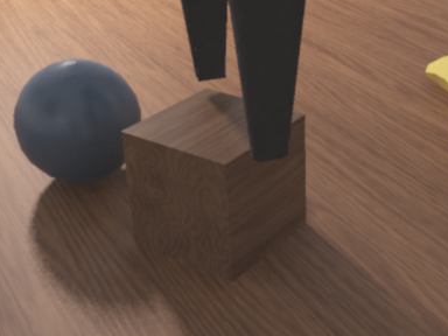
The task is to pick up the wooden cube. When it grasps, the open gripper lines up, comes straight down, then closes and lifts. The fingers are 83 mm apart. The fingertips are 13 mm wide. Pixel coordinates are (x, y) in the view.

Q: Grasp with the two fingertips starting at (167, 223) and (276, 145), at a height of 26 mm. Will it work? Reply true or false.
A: true
